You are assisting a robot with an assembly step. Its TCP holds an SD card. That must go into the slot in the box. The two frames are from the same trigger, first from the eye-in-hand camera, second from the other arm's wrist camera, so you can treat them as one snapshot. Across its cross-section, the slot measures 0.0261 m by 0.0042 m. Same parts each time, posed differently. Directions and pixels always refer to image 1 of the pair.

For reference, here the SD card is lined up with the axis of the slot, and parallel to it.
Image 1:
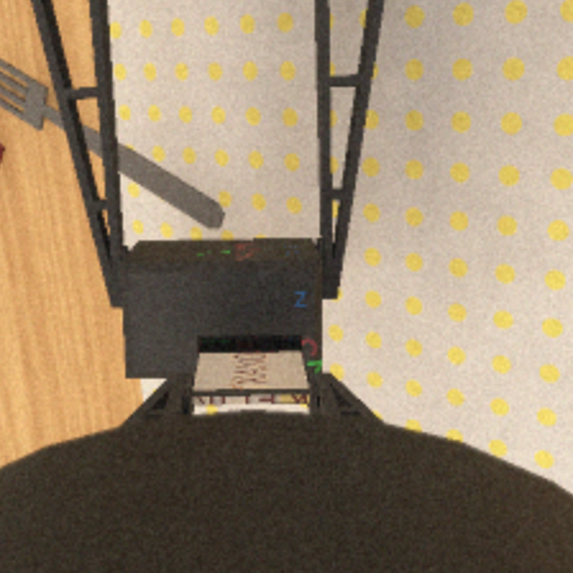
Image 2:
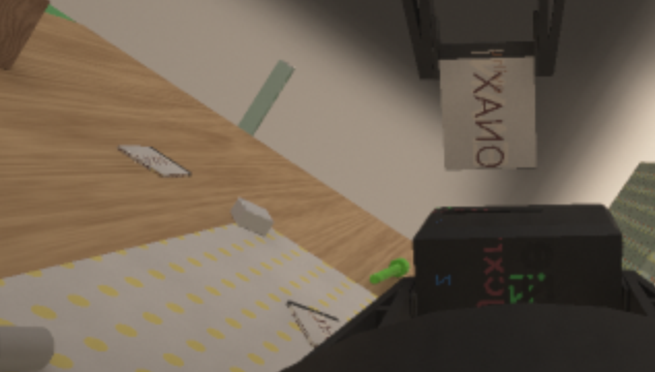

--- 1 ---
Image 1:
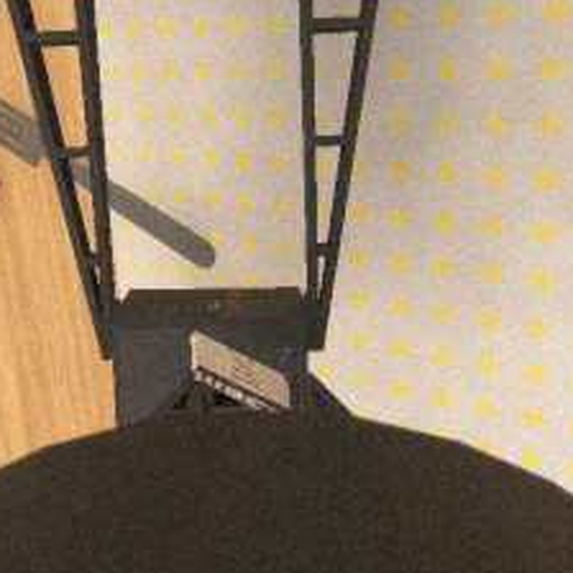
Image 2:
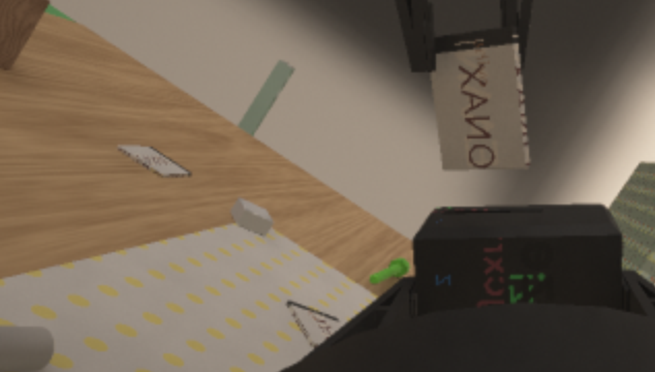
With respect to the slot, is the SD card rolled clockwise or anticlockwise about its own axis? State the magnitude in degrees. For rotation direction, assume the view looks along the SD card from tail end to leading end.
clockwise, 29.2 deg
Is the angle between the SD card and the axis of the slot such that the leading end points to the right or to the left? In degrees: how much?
left, 4.3 deg
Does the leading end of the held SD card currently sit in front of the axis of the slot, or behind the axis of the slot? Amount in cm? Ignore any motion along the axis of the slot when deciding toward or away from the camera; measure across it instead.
in front, 1.49 cm

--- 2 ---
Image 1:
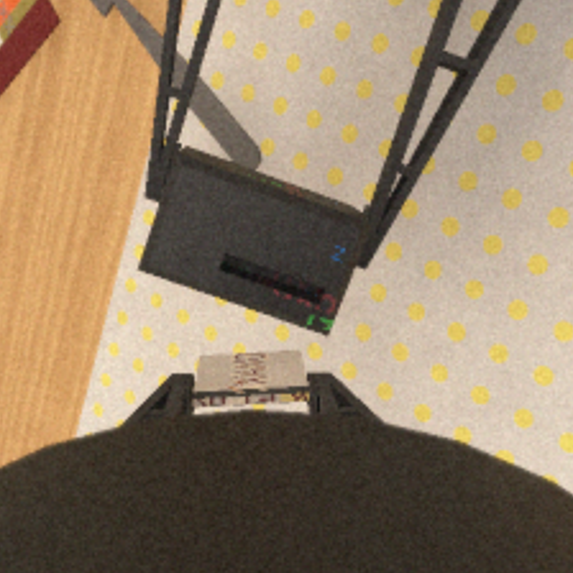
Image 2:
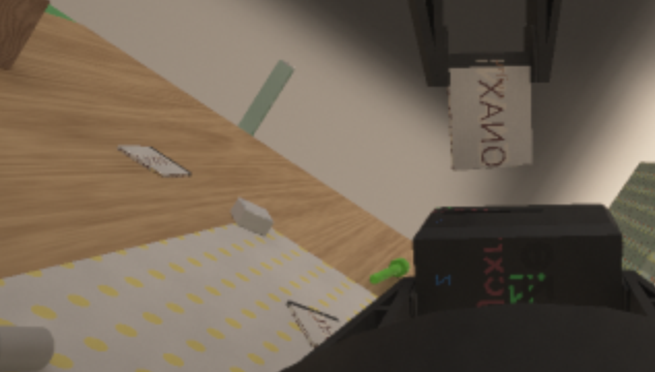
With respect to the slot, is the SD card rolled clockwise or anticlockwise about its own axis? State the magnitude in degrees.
anticlockwise, 23.1 deg
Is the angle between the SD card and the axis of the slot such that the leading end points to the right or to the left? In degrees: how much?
0.0 deg
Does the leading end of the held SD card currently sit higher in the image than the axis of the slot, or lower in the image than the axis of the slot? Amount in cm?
lower, 1.69 cm

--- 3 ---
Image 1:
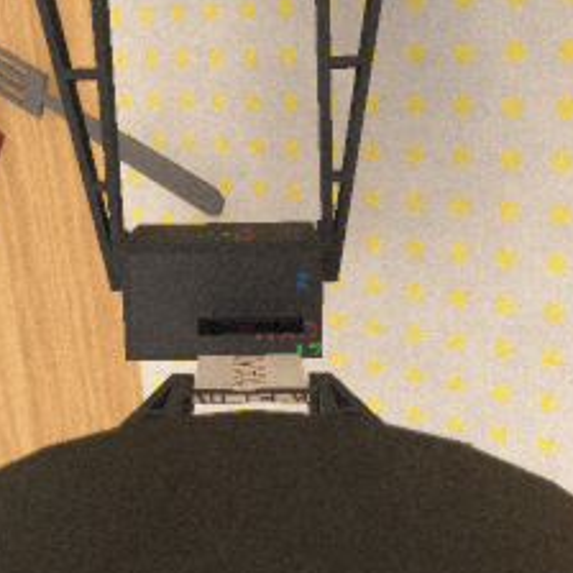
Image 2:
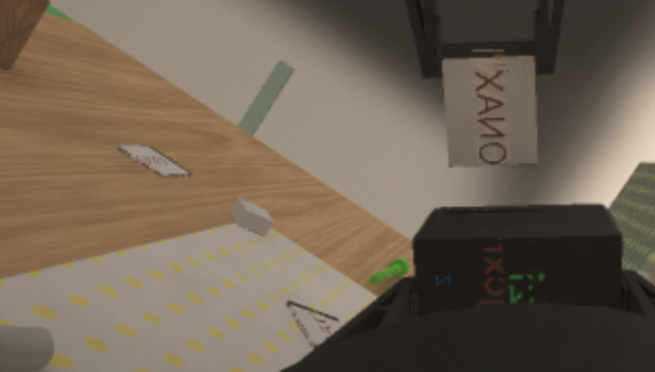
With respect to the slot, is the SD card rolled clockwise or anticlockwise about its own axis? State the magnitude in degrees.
0.0 deg
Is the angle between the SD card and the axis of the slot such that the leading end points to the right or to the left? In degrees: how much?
left, 0.6 deg
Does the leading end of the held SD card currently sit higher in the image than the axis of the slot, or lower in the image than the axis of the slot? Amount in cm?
lower, 0.53 cm
